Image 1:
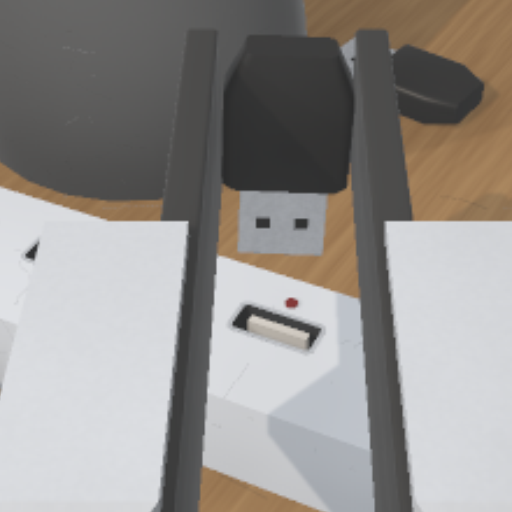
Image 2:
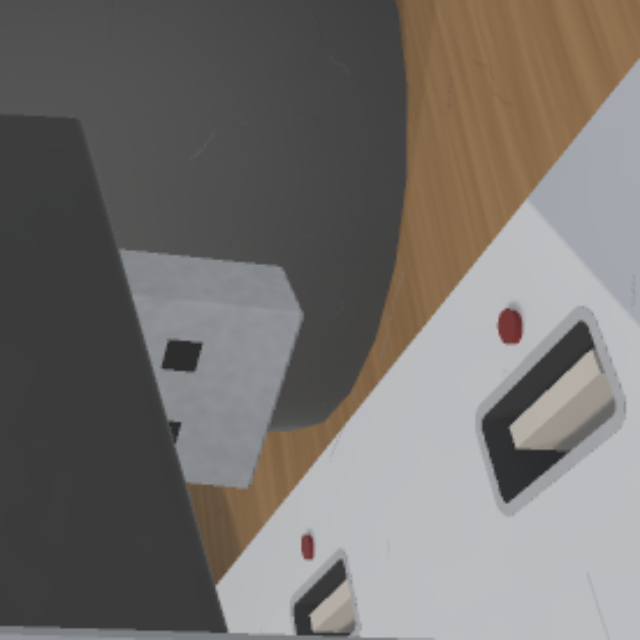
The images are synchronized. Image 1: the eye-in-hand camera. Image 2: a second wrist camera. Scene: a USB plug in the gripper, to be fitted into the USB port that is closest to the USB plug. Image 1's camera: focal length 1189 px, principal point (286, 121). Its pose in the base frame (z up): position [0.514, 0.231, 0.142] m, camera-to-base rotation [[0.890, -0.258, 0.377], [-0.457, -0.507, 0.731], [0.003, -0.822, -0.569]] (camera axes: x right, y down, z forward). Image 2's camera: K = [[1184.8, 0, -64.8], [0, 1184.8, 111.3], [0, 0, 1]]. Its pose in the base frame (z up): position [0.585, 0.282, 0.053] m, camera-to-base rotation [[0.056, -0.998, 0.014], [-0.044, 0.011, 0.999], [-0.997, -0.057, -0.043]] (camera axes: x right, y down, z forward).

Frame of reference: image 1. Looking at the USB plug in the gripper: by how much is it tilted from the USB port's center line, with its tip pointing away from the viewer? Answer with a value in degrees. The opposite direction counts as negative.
-1
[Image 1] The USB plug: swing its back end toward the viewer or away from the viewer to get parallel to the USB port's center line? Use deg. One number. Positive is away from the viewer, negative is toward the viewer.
-1
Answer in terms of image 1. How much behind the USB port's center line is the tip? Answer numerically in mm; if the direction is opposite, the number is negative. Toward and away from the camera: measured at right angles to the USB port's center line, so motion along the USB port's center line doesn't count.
1.3
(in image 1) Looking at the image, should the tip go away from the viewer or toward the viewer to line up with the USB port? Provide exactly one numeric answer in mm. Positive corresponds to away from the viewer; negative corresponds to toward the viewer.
-1.3
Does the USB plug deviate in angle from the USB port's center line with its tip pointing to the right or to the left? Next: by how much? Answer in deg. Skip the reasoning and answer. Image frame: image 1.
Left, 3 deg
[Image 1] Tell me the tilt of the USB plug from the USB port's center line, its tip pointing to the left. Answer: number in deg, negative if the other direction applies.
3
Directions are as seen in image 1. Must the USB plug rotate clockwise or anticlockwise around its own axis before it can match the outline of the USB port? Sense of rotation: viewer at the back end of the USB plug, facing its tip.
Clockwise
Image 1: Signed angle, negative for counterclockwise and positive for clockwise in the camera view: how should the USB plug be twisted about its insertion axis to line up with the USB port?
25°
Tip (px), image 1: (280, 245)
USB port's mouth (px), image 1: (276, 327)
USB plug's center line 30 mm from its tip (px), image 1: (291, 63)
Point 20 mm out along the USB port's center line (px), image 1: (276, 223)
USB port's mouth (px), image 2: (542, 416)
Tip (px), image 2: (267, 379)
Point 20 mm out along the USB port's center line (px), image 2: (178, 398)
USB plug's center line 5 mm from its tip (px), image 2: (177, 369)
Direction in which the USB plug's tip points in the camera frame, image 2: [0.99, 0.11, 0.04]
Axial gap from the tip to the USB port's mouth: 14.9 mm
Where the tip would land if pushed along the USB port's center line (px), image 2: (534, 391)
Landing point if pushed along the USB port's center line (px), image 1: (280, 320)
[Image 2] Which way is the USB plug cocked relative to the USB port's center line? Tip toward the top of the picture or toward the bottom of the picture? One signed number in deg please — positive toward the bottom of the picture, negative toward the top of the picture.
3
